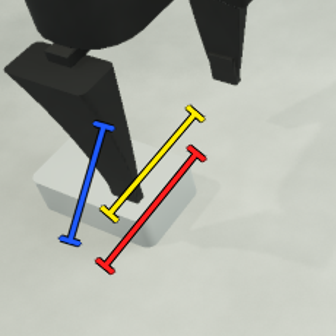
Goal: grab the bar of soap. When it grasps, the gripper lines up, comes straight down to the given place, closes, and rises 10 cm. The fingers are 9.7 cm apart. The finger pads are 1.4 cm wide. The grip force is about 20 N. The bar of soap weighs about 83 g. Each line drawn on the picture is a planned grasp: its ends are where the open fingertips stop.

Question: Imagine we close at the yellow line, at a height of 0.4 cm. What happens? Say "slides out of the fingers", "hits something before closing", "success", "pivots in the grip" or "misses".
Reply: hits something before closing
